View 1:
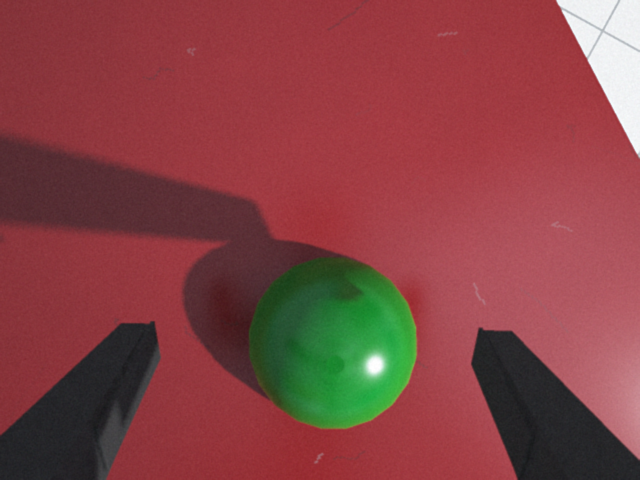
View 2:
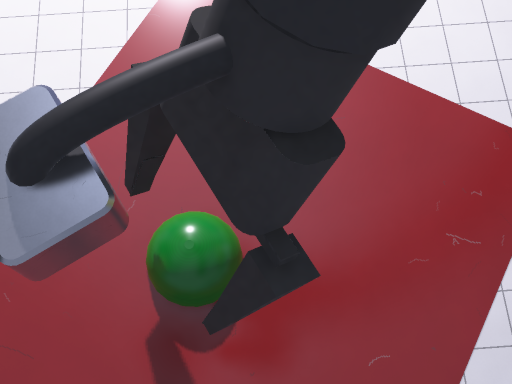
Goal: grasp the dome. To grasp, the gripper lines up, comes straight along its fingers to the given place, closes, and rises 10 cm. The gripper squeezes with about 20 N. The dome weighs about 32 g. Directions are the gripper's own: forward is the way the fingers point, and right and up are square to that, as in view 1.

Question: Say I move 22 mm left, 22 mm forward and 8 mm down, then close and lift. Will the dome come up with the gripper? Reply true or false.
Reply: false

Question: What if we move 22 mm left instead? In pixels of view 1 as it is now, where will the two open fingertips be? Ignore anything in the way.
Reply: [73, 337] and [390, 344]

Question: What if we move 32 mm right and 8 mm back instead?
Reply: [280, 362] and [614, 369]

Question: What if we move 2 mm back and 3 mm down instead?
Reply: [157, 352] and [474, 359]

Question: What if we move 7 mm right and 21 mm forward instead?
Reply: [204, 294] and [478, 300]
